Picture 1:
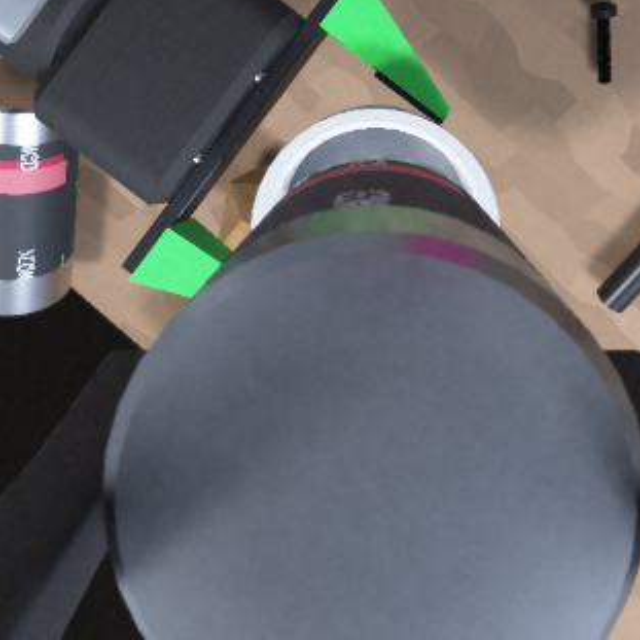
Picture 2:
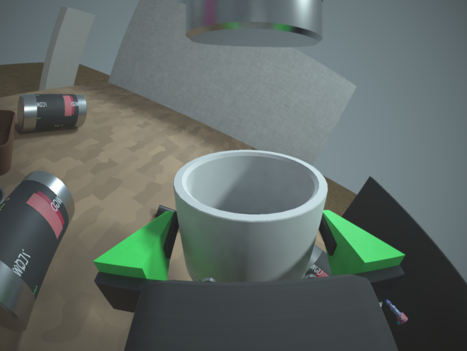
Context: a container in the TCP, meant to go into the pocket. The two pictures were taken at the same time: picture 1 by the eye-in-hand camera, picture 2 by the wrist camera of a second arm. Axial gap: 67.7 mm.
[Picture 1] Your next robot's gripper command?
It's lined up and straight, so guide it straight in.
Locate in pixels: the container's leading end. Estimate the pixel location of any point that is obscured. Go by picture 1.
(377, 278)
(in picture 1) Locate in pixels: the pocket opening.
(375, 232)
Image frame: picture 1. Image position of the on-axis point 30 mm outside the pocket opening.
(375, 249)
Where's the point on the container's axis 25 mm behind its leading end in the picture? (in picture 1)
(377, 301)
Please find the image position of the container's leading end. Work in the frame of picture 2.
(254, 39)
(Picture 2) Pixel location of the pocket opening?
(250, 174)
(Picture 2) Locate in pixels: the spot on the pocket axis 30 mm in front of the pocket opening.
(252, 118)
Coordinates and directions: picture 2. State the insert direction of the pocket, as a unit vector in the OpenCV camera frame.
[0.00, 0.90, 0.43]
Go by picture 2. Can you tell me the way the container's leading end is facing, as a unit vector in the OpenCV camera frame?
[-0.01, 0.90, 0.43]
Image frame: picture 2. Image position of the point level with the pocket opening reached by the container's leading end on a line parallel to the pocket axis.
(250, 174)
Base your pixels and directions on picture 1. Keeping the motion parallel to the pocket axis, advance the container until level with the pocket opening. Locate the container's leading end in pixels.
(377, 234)
